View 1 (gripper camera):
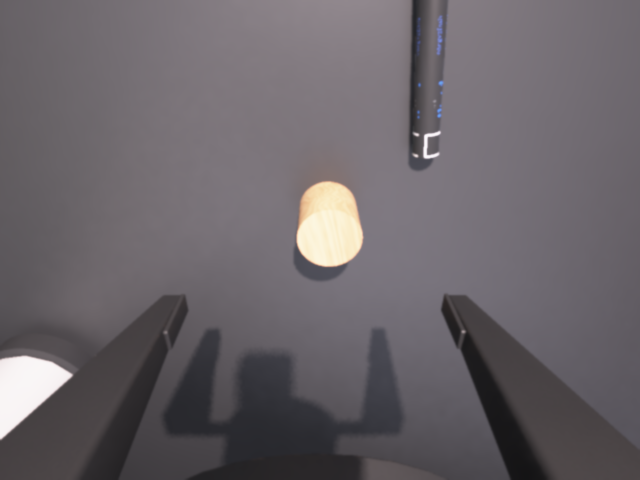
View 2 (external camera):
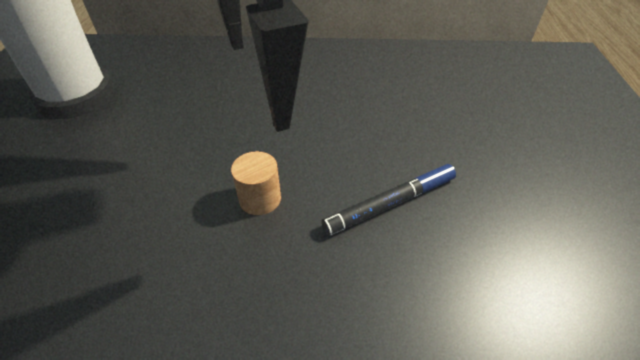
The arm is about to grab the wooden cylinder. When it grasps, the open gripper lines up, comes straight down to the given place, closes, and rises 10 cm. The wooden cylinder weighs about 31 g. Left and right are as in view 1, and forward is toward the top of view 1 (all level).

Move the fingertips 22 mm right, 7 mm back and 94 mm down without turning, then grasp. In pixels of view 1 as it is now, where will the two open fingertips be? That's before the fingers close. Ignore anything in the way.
(266, 214) and (433, 214)

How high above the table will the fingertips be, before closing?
26 mm

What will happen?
It's held firmly, and lifts cleanly.
